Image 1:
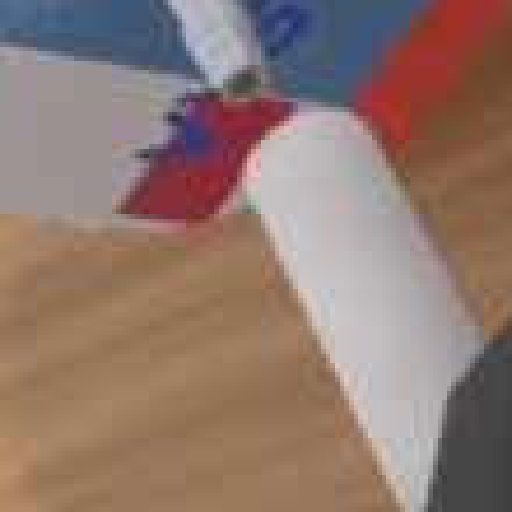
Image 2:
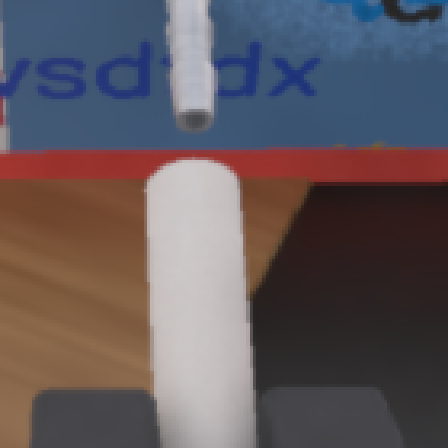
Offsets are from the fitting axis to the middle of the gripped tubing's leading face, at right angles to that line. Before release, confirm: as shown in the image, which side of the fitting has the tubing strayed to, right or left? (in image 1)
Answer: Right
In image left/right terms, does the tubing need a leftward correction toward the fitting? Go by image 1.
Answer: Yes
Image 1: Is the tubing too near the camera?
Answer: No
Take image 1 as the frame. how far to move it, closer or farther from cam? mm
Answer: closer, 2.1 mm
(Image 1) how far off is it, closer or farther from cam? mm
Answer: farther, 2.1 mm
